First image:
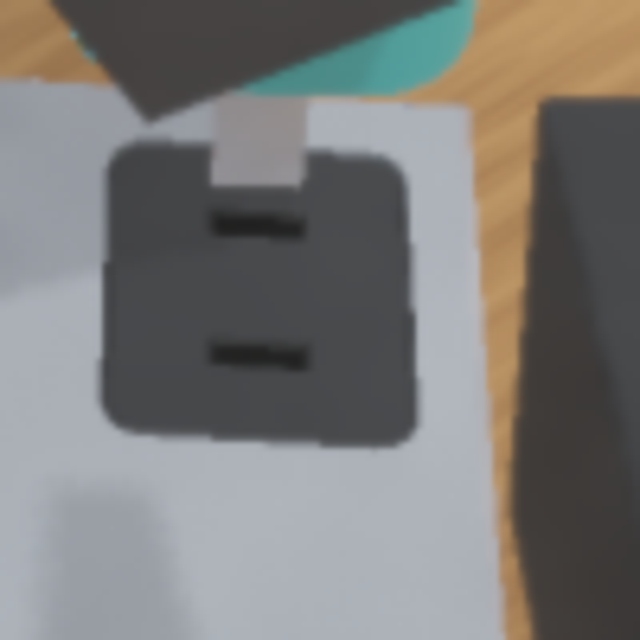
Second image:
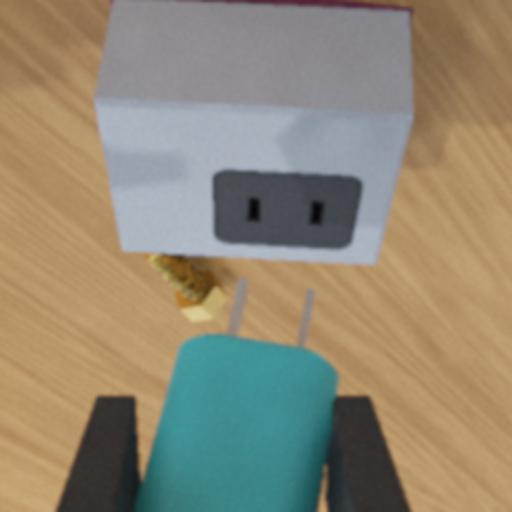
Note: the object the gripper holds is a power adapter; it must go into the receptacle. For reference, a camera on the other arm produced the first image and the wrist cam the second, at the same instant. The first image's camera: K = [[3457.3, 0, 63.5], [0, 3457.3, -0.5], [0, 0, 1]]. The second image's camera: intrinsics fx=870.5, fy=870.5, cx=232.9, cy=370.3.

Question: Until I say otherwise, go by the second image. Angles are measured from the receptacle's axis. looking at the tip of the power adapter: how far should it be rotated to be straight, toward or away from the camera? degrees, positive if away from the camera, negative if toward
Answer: -3°
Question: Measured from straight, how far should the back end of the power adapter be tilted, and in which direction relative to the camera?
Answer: 3°, away from the camera
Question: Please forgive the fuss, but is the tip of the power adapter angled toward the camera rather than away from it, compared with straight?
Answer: No
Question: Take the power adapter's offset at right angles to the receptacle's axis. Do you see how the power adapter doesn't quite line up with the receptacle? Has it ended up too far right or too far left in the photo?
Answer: It's ended up too far left.
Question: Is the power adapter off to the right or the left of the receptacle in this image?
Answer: The left
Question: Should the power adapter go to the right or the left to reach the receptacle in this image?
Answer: The right
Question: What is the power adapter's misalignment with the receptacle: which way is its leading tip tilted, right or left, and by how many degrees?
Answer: Right, 7 degrees
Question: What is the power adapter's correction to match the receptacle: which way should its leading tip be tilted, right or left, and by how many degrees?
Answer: Left, 7 degrees
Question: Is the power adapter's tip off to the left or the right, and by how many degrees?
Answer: The right, 7°
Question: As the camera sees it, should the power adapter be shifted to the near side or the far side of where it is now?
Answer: the far side
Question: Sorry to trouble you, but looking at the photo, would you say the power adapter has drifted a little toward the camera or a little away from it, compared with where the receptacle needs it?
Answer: toward
